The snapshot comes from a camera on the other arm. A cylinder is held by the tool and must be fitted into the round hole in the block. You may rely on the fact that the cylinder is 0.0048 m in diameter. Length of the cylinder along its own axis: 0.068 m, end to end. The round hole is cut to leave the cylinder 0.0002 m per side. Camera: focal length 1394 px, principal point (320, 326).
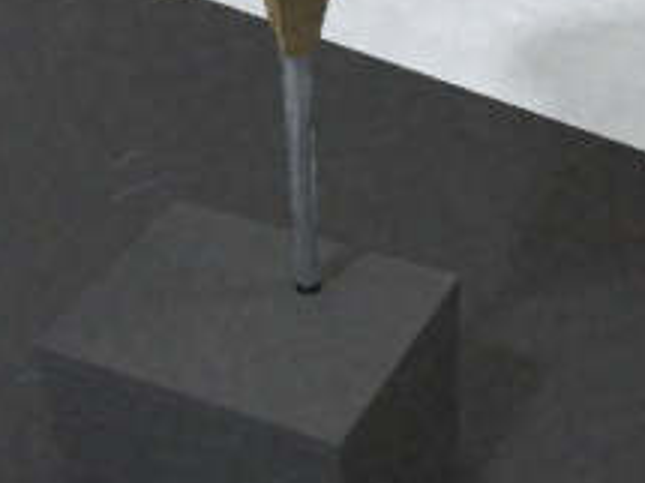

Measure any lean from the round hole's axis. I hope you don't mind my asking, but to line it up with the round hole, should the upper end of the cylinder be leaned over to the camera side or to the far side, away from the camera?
Far side
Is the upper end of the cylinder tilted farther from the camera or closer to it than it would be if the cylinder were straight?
closer
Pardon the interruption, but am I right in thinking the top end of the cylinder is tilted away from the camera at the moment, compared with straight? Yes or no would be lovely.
No
